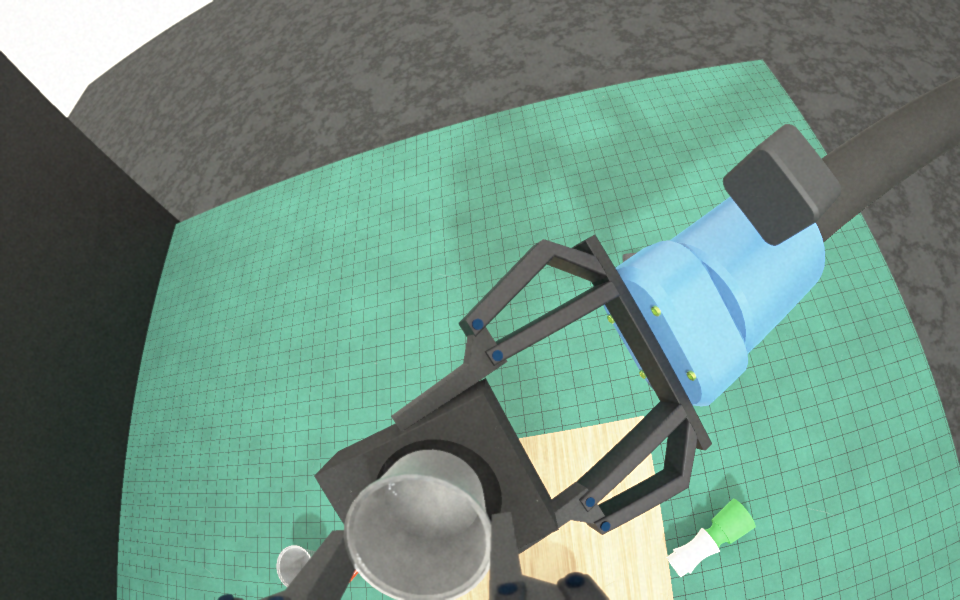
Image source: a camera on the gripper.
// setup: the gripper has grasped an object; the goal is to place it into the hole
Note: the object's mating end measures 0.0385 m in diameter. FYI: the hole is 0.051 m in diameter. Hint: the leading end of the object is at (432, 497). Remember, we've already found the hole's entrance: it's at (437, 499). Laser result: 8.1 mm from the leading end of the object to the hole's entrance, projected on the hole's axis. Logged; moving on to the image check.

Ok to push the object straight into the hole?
Yes. It's lined up and straight, so guide it straight in.

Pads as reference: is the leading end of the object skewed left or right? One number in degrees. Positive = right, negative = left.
0

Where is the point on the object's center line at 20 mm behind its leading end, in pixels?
(425, 519)

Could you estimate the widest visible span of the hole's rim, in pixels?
128

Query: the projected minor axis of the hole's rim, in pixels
113

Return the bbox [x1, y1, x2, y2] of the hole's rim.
[374, 439, 501, 554]

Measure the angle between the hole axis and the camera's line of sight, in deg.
25

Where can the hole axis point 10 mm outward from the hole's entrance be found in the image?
(434, 510)

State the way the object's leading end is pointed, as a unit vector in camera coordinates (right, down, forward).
[0.04, -0.02, 1.00]

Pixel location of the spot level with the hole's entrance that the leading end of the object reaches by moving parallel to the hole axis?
(435, 489)
